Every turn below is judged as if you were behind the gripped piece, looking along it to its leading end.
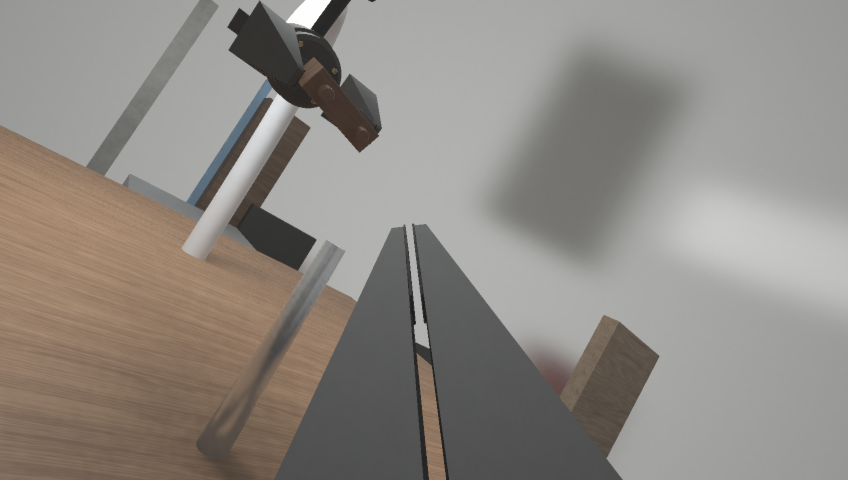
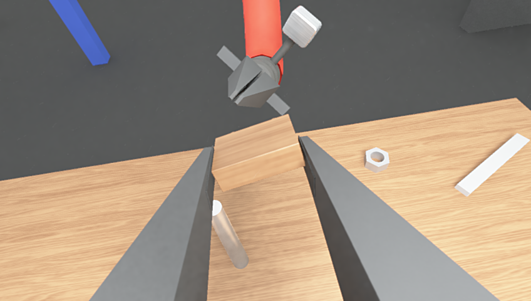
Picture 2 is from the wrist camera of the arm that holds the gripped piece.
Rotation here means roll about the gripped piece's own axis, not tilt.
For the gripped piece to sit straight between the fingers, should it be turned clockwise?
yes
